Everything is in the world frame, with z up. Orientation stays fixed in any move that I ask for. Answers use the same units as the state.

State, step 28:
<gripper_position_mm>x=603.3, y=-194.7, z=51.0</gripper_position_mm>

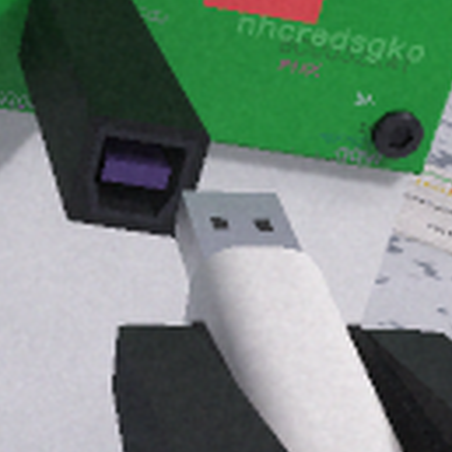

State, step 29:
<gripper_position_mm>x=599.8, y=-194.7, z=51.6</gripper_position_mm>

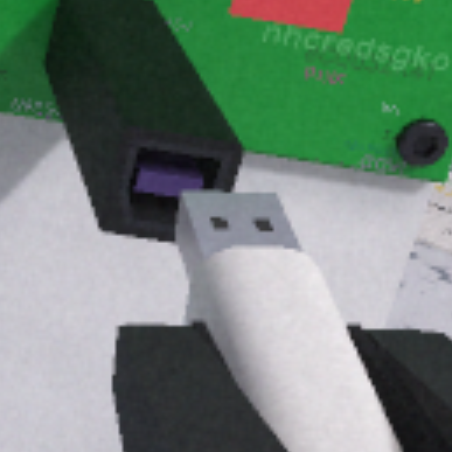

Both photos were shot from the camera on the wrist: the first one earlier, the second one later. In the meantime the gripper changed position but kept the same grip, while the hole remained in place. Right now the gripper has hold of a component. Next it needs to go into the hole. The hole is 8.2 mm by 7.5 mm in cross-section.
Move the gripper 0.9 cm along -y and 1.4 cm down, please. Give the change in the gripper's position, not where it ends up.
x=0.0, y=-9.0, z=-14.0

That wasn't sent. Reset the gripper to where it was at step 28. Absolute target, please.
x=603.3, y=-194.7, z=51.0
